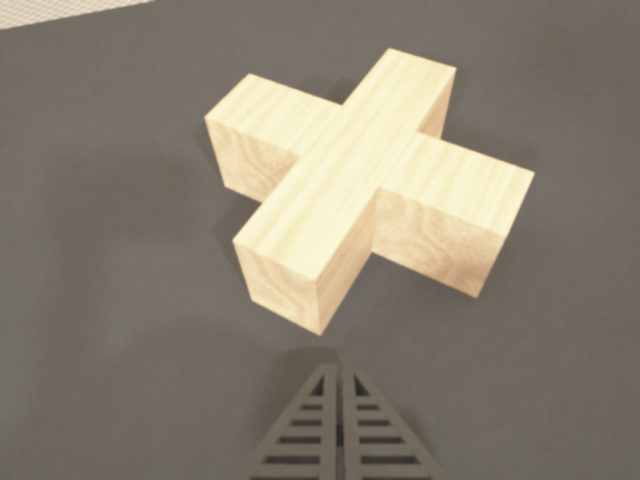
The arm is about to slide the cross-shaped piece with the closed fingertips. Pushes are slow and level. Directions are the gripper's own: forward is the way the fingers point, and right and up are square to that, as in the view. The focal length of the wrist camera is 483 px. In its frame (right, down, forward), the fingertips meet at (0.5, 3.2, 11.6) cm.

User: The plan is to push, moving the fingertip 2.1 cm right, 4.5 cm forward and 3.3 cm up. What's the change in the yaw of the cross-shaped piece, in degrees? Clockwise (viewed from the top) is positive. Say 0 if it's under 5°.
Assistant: -17

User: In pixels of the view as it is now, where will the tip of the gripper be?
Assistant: (406, 194)

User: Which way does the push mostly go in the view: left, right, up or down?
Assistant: up

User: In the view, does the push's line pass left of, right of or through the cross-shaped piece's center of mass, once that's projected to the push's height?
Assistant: Right of it
